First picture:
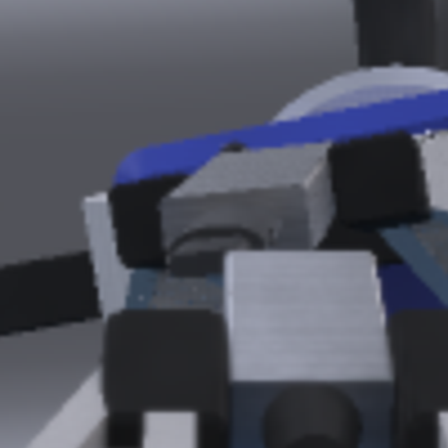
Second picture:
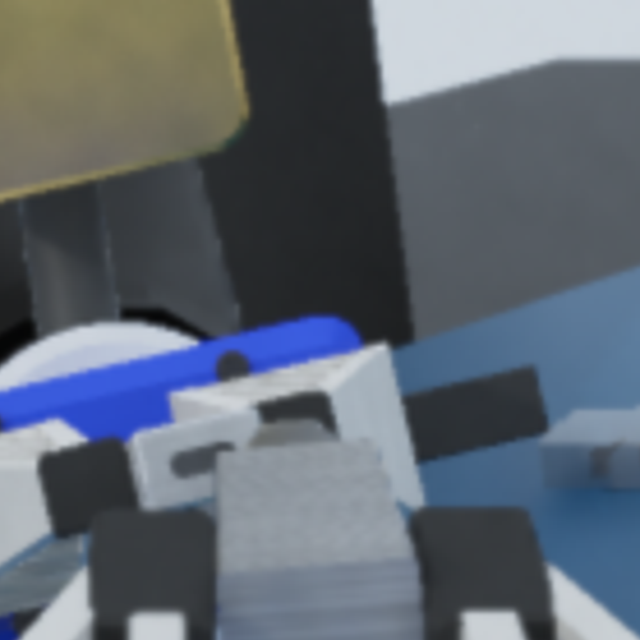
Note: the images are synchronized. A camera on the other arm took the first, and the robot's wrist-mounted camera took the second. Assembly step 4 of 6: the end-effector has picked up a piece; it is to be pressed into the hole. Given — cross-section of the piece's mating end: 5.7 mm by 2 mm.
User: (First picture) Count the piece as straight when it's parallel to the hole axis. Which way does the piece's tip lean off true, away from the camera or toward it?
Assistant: Toward
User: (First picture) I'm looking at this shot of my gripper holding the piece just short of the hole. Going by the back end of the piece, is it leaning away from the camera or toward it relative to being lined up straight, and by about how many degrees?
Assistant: Away from the camera, 12°
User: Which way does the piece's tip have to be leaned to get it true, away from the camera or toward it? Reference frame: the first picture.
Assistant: Away
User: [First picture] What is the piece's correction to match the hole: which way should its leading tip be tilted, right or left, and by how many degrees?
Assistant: Right, 6 degrees
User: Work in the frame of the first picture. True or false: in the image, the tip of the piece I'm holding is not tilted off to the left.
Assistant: False
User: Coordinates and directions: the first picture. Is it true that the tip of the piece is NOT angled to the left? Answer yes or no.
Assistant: no
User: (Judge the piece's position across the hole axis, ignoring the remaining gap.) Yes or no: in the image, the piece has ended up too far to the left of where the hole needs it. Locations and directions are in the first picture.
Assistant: Yes
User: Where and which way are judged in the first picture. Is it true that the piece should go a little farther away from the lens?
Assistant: Yes
